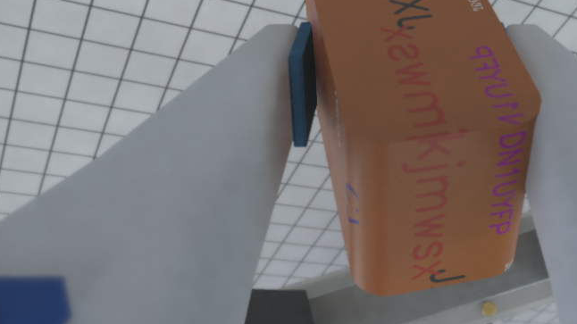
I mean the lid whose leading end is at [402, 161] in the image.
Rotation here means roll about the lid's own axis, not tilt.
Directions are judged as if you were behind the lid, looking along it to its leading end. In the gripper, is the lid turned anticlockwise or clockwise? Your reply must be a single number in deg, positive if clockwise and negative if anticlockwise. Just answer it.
-12.7
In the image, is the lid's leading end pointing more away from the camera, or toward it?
away
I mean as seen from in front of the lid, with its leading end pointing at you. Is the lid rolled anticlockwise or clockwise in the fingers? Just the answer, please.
clockwise
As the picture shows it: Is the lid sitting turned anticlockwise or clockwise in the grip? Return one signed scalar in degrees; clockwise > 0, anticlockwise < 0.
-12.7
